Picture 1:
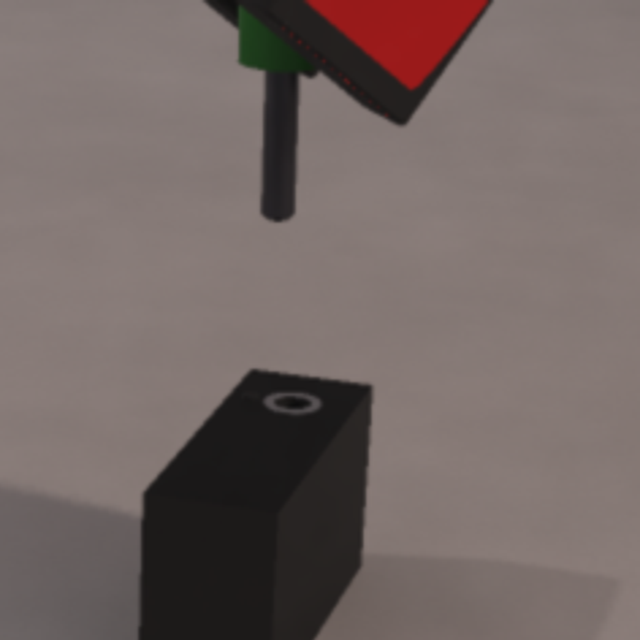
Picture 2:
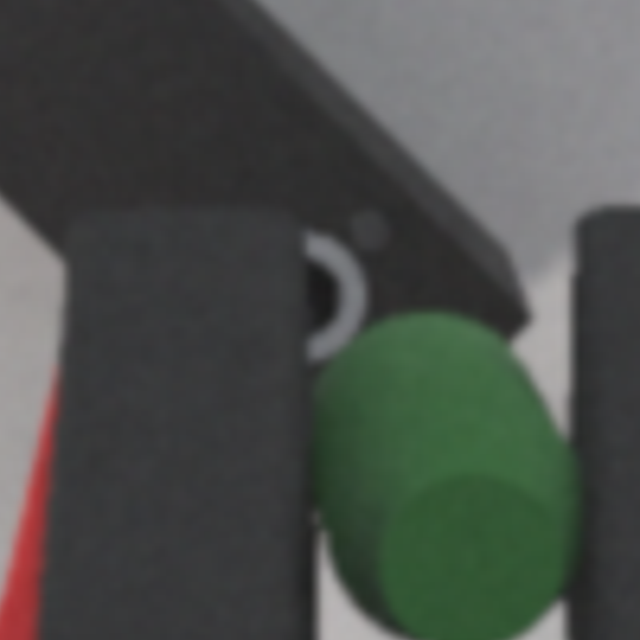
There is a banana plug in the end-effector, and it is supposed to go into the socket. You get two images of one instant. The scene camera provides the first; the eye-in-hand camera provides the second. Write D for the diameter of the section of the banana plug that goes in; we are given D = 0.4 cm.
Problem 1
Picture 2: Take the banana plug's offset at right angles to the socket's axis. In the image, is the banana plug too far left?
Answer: No
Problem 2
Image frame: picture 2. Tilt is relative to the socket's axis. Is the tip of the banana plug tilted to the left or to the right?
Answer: The tip is tilted to the left.
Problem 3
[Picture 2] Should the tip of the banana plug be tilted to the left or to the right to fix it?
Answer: The tip should be tilted to the right.
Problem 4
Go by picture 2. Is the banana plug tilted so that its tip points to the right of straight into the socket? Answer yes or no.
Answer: no
